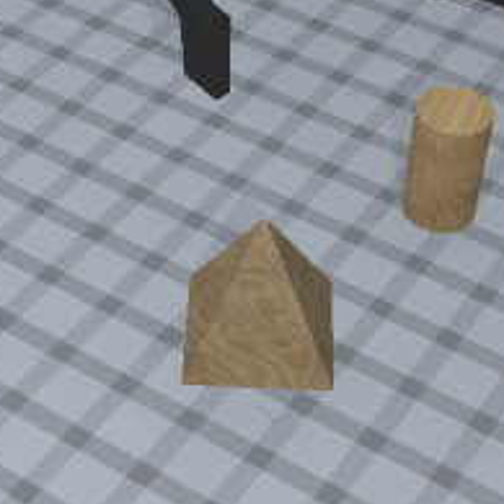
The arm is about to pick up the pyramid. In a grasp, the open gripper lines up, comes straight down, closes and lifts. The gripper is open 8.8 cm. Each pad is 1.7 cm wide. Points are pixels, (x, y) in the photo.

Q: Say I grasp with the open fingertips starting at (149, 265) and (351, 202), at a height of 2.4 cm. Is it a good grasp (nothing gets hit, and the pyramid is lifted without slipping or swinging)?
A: No
